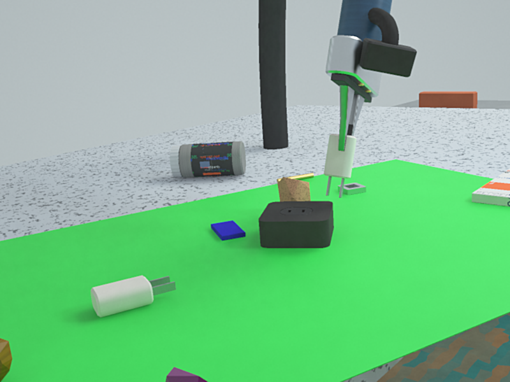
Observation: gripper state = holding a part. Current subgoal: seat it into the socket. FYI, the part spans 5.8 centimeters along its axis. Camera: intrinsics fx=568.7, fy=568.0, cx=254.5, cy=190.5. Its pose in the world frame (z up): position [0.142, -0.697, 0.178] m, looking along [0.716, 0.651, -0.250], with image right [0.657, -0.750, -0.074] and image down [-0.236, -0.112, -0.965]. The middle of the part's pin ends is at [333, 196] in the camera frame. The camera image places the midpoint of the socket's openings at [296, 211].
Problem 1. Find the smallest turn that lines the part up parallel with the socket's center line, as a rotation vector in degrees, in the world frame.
[-2, -17, 0]

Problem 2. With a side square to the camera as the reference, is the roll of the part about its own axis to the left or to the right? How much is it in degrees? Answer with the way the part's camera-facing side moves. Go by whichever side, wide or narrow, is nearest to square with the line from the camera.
Hard to tell from this view: somewhere between 36° left and 5° left. I'd look again from closer, or from another side.

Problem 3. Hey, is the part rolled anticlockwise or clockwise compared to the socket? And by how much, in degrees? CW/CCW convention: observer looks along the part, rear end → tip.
Hard to tell from this view: somewhere between 37° clockwise and 6° clockwise. I'd look again from closer, or from another side.

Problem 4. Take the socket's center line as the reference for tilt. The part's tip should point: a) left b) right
b

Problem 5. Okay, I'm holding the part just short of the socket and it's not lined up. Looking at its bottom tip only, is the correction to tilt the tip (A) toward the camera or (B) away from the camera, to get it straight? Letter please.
B

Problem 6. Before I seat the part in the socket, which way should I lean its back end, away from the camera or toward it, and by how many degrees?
Toward the camera, by 13 degrees.

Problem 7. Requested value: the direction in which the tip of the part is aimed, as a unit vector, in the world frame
[-0.30, 0.03, -0.95]

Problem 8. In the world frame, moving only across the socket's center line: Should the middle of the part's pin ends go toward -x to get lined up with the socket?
yes

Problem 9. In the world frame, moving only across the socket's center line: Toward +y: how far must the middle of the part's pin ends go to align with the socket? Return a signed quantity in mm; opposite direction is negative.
+19

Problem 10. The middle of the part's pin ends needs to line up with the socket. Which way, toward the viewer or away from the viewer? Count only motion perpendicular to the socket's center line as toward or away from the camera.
toward
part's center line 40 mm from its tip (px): [340, 154]
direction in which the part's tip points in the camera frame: [-0.15, 0.99, 0.05]
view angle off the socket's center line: 73°
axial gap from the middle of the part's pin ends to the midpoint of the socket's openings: 8 mm
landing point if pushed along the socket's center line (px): [334, 204]
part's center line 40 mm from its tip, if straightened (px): [332, 155]
